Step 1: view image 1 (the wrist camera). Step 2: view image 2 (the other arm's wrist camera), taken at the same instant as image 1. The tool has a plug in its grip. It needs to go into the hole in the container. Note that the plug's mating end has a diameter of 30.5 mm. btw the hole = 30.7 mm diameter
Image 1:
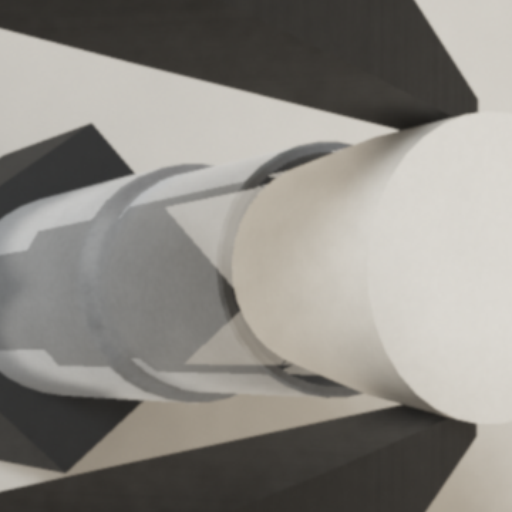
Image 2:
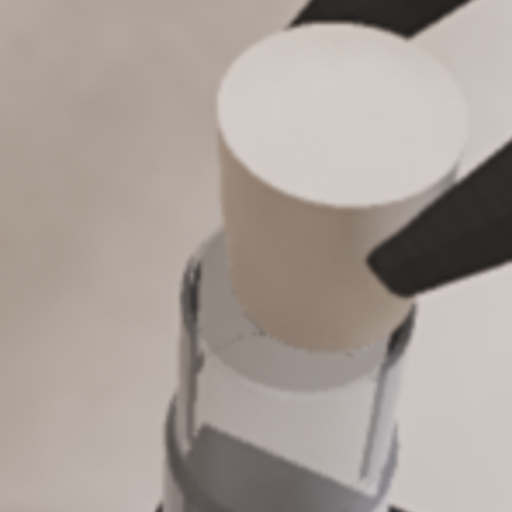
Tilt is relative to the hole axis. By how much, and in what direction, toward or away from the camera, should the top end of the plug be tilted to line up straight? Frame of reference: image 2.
3.9° toward the camera

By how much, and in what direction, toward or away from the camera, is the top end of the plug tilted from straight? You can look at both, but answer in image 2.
3.9° away from the camera

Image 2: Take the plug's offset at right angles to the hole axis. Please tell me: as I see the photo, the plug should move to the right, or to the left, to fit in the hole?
To the left

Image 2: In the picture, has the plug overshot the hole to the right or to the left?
It has overshot to the right.

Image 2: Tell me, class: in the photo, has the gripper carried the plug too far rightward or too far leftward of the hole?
It has carried it too far rightward.

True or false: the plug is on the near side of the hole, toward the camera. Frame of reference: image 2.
False

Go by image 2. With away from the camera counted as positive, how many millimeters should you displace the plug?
-1.8 mm

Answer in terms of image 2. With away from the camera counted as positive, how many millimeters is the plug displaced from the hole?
1.8 mm
